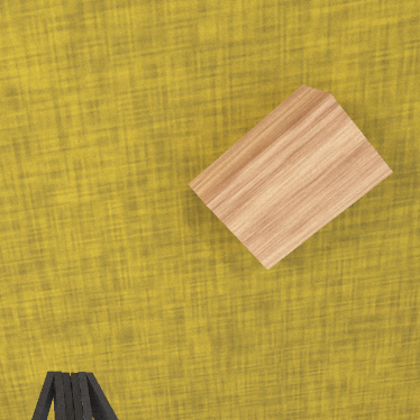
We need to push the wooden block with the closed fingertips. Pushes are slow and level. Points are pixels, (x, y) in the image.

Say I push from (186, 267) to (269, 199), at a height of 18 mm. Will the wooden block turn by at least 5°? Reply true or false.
false
